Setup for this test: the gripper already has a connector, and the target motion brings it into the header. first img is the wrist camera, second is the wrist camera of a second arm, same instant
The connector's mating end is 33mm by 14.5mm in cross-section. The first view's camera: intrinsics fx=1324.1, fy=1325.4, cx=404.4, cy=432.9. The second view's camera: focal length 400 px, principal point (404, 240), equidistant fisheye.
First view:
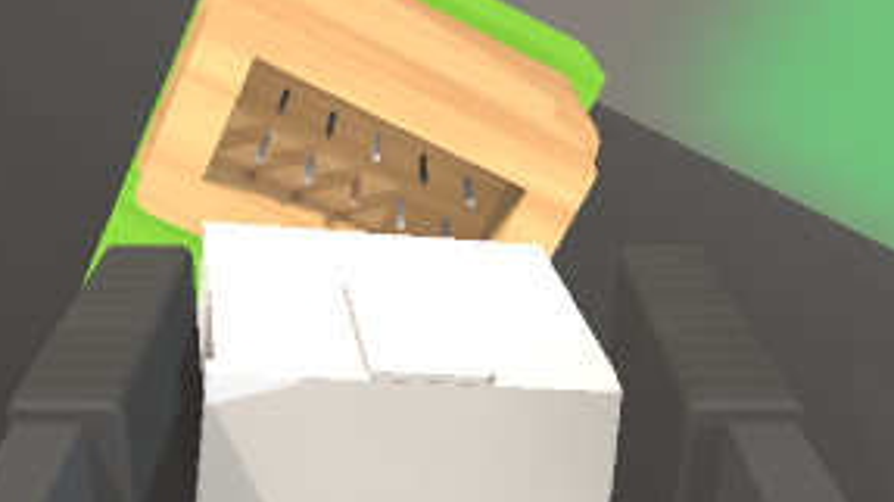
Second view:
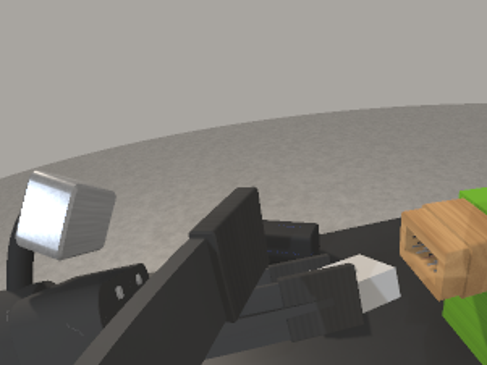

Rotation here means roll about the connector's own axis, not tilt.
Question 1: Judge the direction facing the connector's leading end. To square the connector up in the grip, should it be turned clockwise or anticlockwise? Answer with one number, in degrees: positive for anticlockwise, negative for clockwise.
-8
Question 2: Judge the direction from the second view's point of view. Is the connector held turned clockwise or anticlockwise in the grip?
clockwise
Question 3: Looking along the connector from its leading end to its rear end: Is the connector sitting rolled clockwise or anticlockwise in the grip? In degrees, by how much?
8° anticlockwise
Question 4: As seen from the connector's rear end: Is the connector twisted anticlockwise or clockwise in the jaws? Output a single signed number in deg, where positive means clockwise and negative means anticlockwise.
8
